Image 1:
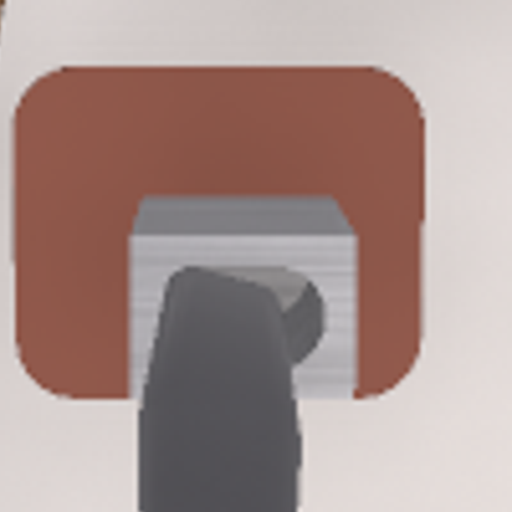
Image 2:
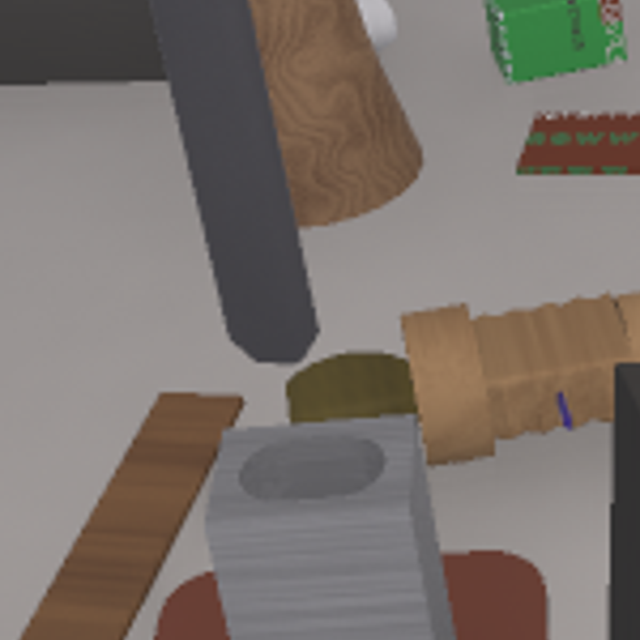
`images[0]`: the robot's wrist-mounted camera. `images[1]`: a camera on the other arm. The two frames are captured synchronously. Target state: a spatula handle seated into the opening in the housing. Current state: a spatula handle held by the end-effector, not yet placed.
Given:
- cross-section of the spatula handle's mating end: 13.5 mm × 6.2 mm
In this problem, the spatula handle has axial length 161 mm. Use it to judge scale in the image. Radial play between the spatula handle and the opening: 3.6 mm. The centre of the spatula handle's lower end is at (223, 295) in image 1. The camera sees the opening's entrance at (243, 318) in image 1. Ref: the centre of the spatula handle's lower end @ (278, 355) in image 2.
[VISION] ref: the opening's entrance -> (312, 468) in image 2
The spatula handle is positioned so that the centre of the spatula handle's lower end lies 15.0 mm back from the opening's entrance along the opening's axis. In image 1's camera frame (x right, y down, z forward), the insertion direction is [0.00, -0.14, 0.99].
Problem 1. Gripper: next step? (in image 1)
Turn the spatula handle 15 degrees anticlockwise, as seen from its tail end. Shift the spatula handle 3 mm to the right and 6 mm toward the bottom of the picture. Then slide it straight in.
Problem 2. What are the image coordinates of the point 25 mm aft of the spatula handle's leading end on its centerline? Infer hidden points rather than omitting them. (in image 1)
(222, 340)
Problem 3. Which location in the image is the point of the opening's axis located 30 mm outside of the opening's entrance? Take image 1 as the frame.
(249, 372)
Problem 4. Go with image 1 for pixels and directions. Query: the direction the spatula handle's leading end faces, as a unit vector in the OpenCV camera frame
[0.01, -0.14, 0.99]
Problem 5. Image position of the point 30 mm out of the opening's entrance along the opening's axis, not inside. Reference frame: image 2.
(274, 285)
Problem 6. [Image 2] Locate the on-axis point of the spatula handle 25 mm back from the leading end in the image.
(243, 201)
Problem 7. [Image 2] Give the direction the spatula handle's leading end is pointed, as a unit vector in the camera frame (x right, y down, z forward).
[0.19, 0.91, 0.36]
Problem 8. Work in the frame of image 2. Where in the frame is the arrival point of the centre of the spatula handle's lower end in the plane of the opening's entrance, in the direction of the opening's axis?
(297, 444)
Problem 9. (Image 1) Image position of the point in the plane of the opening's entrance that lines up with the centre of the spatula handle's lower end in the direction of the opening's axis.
(221, 273)
